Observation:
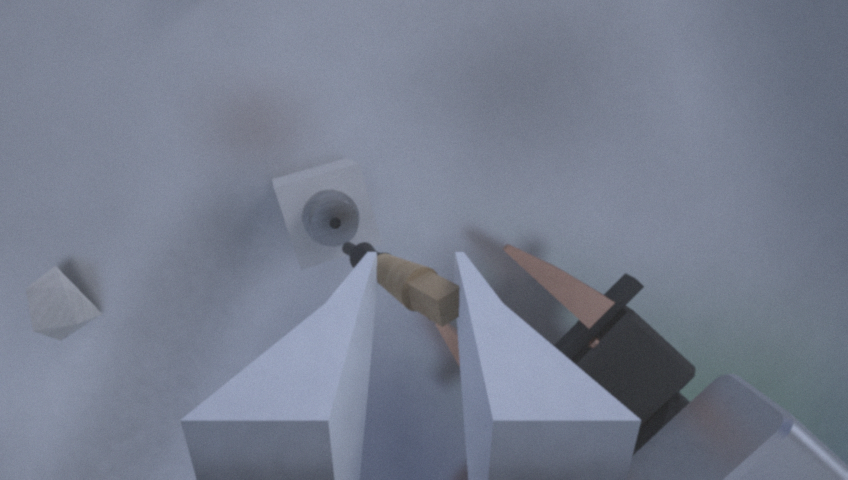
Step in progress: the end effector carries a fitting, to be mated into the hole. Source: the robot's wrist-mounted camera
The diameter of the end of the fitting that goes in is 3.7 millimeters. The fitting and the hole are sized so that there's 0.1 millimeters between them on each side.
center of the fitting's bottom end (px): (347,247)
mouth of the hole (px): (335,223)
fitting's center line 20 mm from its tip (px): (385,269)
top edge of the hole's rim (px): (335,217)
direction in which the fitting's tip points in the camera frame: [-0.59, -0.26, 0.76]
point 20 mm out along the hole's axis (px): (343,234)
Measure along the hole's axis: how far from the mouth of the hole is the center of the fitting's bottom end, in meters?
Unclear from nearly end-on: probably 0.0230 to 0.0420 m. A look from the side would help.
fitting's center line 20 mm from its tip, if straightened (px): (359,264)
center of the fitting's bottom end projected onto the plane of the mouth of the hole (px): (334,230)
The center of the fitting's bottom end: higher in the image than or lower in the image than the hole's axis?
lower
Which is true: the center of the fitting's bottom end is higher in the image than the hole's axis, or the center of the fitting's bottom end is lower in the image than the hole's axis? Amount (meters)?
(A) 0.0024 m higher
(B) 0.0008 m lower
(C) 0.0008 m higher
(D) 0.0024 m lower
D
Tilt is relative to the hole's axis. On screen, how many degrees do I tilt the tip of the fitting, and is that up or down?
6°, down
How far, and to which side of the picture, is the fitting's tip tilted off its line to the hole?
20° to the left
